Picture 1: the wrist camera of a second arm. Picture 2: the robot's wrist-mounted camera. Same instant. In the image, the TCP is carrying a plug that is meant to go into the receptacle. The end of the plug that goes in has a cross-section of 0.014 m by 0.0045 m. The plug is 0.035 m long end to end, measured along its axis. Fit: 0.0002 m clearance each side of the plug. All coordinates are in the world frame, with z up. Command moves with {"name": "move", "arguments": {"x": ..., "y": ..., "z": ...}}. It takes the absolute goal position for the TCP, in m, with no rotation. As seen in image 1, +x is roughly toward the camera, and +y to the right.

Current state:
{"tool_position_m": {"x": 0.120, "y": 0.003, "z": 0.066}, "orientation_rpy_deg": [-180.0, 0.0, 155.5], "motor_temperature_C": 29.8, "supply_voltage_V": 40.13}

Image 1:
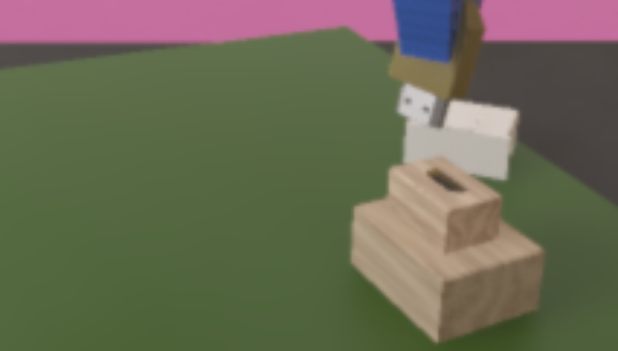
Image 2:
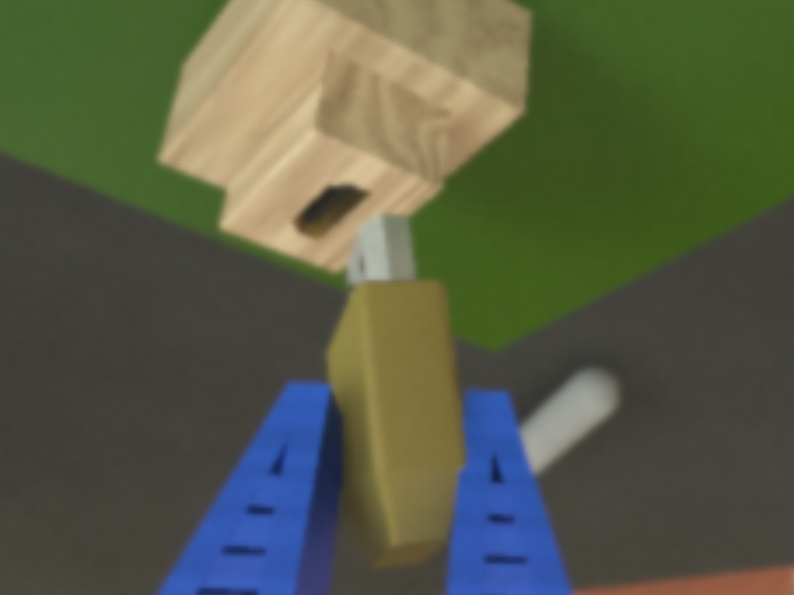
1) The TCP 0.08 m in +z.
{"name": "move", "arguments": {"x": 0.120, "y": 0.003, "z": 0.146}}
